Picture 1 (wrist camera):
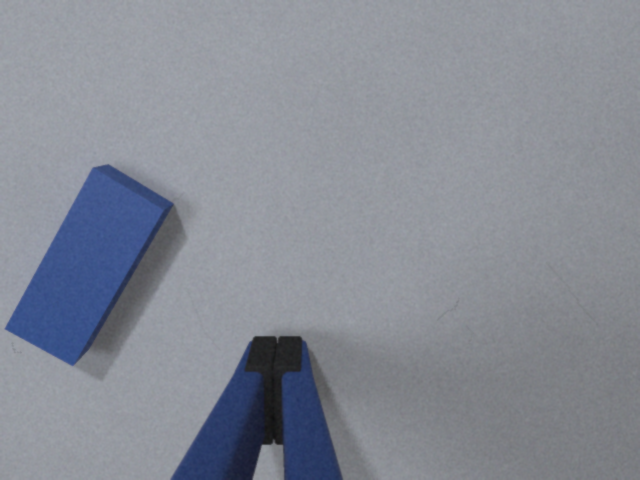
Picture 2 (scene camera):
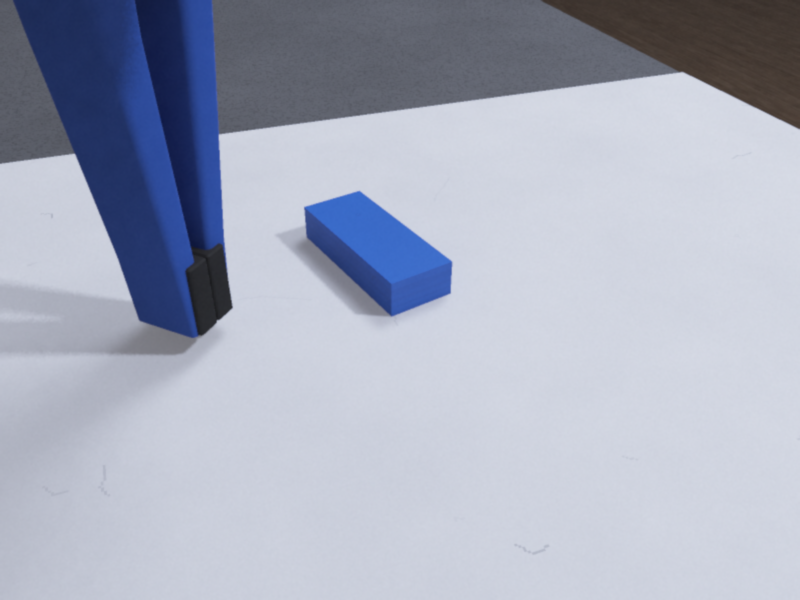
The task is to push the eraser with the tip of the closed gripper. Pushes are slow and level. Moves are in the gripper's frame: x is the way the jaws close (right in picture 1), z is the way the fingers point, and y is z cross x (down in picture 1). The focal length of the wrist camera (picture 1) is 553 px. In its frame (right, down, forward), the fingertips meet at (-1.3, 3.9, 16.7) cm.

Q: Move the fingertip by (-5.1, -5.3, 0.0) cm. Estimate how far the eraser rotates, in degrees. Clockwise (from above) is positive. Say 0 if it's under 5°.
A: -49

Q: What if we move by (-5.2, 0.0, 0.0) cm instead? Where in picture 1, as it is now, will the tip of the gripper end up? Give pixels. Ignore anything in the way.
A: (105, 371)

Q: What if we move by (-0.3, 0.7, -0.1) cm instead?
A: (268, 393)

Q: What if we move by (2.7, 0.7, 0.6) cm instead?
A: (366, 384)
